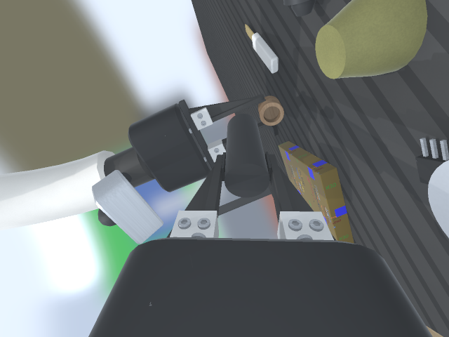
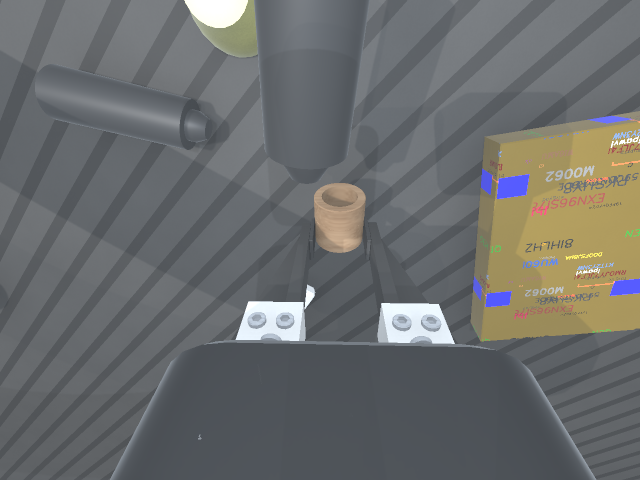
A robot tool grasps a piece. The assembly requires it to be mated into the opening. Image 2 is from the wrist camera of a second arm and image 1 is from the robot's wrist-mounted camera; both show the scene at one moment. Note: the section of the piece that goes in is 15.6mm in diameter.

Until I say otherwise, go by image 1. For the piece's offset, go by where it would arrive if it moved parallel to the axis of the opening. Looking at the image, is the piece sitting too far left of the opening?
Yes

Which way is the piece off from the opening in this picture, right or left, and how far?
Left, 27.6 mm

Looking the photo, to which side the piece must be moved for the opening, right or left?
Right

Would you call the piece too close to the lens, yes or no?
Yes

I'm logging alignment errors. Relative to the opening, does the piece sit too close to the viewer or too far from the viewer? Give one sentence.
It sits too close to the viewer.

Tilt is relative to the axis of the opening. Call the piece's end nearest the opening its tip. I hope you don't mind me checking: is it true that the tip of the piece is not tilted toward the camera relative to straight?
No
